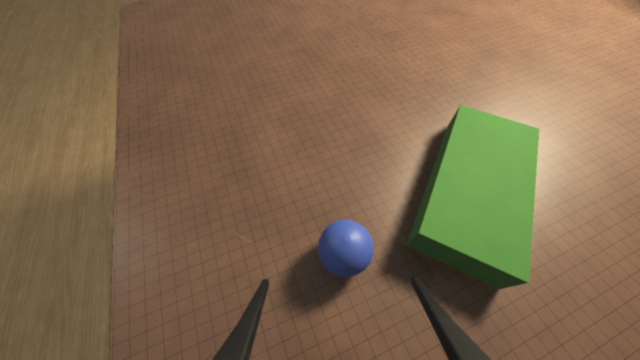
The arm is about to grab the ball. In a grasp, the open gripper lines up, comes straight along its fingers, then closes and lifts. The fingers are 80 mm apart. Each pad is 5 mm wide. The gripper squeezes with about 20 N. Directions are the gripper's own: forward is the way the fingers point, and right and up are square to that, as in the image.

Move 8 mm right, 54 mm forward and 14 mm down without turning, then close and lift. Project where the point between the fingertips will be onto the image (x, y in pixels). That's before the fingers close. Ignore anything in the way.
(345, 247)

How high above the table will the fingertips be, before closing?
26 mm

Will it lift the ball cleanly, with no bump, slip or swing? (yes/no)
yes
